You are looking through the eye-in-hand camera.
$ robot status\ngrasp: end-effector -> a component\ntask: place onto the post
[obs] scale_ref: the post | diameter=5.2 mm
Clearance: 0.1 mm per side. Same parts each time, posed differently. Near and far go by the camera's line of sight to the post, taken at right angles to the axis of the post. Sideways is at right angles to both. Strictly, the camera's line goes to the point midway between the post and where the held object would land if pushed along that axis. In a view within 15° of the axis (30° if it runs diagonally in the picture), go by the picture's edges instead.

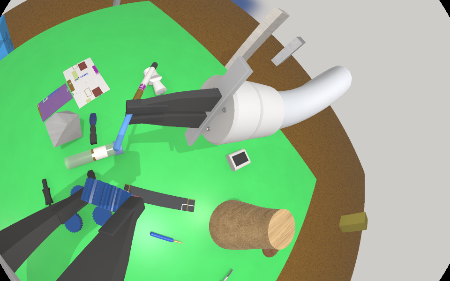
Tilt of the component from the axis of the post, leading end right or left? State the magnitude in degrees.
right, 3°

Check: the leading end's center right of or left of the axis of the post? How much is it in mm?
right, 3.2 mm
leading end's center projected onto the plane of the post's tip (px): (119, 151)

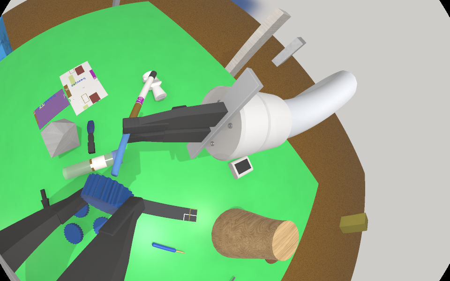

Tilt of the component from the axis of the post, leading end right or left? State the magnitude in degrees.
right, 7°

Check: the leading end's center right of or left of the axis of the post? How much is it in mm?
left, 0.2 mm

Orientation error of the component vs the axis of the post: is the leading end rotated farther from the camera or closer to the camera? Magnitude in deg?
farther, 8°
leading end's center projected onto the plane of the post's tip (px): (113, 176)
